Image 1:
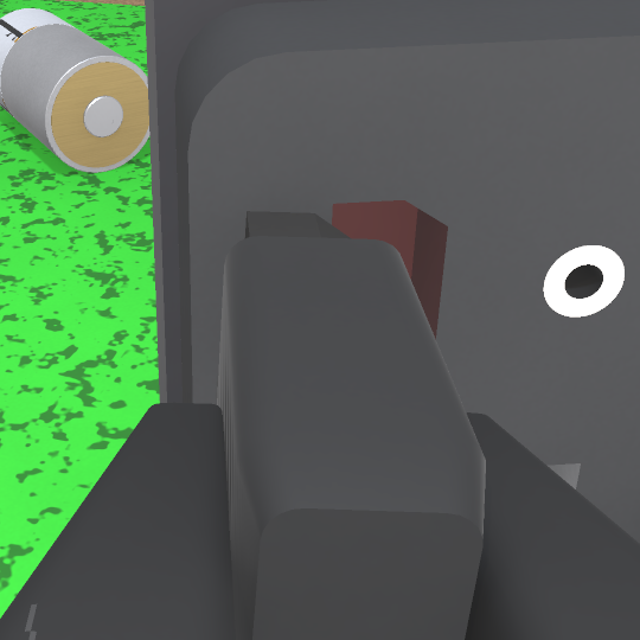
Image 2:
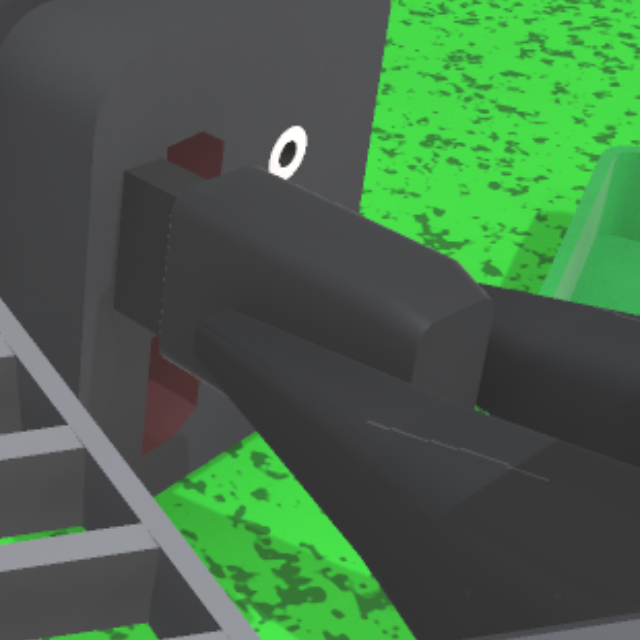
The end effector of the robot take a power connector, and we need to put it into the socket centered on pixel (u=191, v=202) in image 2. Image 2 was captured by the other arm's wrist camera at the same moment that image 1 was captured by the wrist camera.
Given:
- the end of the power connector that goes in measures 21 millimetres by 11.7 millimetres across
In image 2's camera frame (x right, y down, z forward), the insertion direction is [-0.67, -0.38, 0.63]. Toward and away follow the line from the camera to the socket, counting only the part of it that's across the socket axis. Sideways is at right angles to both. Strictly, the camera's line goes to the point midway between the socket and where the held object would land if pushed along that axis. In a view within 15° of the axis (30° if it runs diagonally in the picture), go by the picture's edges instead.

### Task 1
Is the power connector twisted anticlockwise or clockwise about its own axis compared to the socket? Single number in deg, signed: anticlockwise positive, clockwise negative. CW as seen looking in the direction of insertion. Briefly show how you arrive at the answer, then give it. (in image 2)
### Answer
Across its tip, its midline runs from [142, 295] to [155, 159]
Matched to the socket, that would run from [145, 294] to [152, 160]
So it's rolled about 3° clockwise
Answer: -3
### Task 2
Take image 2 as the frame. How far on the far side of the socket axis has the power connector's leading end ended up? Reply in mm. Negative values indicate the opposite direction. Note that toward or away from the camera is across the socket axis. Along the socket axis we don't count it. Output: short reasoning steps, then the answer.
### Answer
Image 2: tip at [148, 229], socket at [191, 202]
Image 1: tip at [295, 302], socket at [384, 292]
Let g be the gap along the axis, d the offset away from image 2's camera, and s the offset downward in image 2
s ≈ 6.0 mm
In image 2 it looks -3.5 mm out along the axis: 0.84 g + 0.54 d - 0.01 s = -3.5
In image 1 it looks -8.9 mm across the axis (right is positive): 0.46 d - 0.89 s = -8.9
Solving: g = 0.9 mm, d = -7.7 mm
Answer: -7.7
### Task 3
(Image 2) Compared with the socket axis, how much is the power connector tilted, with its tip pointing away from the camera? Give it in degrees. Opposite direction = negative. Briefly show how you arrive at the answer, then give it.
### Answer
Tip at [148, 229]
30 mm back along its center line: [316, 320]
If it were straight, that would be at [327, 320]
The difference has a component of 9.8 px nearer to the camera
At about 3.7 px/mm, that's 9.8 / 3.7 = 2.6 mm
Its back end leans asin(2.6 / 30) = 5° that way, so its tip points further from the camera
Answer: 5
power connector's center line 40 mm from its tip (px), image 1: [340, 545]
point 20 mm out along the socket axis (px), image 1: [436, 395]
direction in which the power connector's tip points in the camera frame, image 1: [0.03, -0.45, 0.89]
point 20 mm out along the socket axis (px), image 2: [305, 258]
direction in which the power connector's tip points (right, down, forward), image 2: [-0.61, -0.37, 0.70]
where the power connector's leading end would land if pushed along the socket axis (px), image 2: [143, 226]
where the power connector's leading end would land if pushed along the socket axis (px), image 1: [293, 298]
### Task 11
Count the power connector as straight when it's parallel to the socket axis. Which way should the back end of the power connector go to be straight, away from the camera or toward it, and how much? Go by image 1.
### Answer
Away from the camera, 4 degrees.
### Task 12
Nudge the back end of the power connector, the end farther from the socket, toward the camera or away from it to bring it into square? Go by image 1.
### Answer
Away from it
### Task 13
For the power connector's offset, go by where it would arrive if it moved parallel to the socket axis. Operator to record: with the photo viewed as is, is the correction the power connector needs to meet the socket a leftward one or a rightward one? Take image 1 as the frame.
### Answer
Rightward
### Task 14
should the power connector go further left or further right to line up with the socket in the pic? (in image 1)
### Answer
further right
